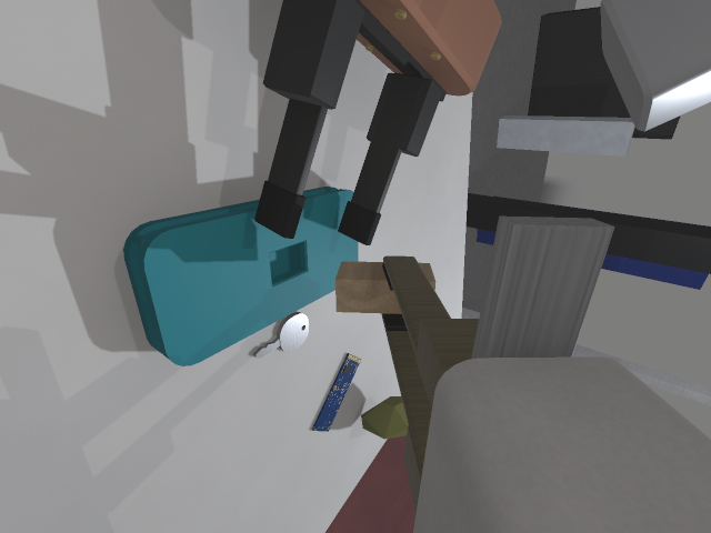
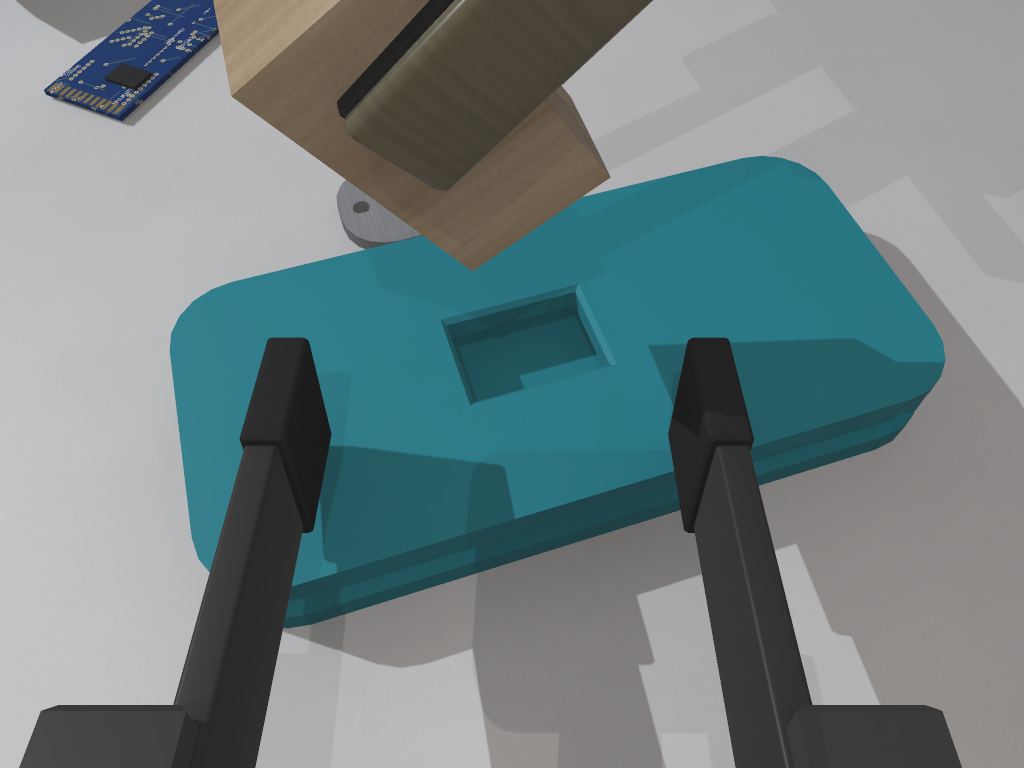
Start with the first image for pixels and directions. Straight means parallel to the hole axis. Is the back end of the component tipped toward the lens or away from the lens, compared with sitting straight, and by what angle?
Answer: Away from the lens, 28°
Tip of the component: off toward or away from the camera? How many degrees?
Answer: Toward, 28°
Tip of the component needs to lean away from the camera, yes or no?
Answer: Yes
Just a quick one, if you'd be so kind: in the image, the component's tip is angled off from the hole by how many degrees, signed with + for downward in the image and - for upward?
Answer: +18°
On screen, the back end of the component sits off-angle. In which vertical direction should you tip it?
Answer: Down
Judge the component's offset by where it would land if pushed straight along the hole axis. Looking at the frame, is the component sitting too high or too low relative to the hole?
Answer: Too low
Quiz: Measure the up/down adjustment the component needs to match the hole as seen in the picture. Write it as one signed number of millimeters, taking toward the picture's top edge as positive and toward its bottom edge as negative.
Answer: +2.6 mm
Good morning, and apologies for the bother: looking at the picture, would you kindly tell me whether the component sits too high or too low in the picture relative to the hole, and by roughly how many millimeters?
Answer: Too low, by 2.6 mm
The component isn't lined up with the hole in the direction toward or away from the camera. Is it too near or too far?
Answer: Too far
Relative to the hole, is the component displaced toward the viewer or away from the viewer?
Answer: Away from the viewer
